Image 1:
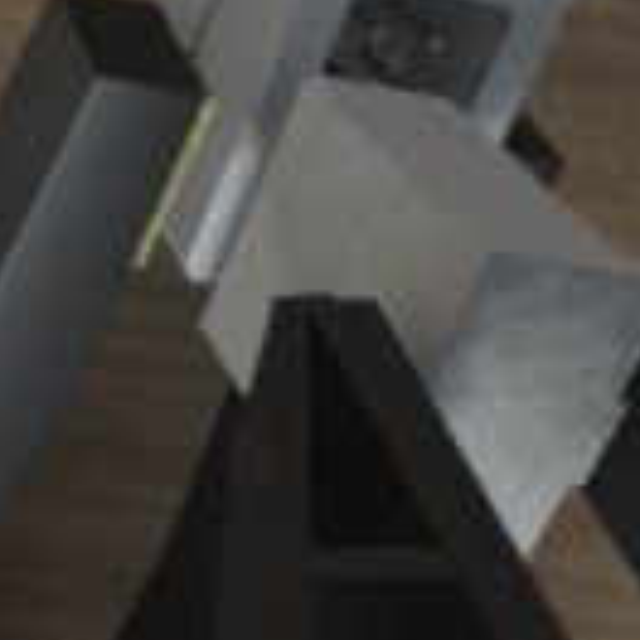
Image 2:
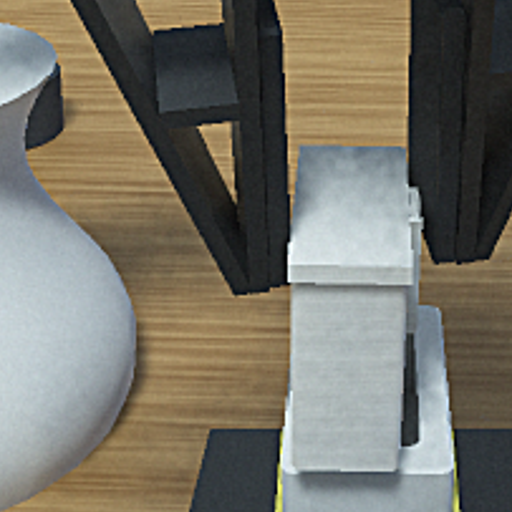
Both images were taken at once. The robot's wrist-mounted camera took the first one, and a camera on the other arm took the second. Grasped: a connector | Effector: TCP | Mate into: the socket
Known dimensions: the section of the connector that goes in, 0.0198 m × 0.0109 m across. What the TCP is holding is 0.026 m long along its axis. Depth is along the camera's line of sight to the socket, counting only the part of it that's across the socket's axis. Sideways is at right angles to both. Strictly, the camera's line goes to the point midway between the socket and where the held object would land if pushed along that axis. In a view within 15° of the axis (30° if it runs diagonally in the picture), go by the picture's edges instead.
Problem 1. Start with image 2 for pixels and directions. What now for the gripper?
Shift the connector 2.3 mm right and 5.9 mm farther from the camera. Then slide it straight in.

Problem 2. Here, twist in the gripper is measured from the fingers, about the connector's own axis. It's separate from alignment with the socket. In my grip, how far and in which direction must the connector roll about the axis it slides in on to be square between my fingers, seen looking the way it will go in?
11° counterclockwise

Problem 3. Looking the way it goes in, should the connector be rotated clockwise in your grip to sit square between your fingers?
No
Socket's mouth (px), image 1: (377, 131)
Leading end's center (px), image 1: (322, 218)
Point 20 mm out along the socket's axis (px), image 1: (510, 278)
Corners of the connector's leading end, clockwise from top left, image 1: (305, 71), (458, 98), (338, 351), (195, 329)
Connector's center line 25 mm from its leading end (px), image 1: (494, 425)
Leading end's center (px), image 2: (346, 402)
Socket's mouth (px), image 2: (367, 379)
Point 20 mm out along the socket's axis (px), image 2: (367, 231)
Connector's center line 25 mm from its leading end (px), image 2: (351, 205)
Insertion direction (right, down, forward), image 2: [0.00, 0.92, 0.40]
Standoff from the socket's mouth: 2.1 mm
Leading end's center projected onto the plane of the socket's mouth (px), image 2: (346, 418)
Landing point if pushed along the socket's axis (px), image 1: (311, 204)

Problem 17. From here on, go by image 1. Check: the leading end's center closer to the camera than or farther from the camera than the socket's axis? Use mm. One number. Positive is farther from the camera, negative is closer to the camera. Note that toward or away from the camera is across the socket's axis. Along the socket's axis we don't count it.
1.5

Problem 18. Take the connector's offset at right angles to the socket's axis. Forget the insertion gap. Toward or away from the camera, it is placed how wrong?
Too far away from the camera
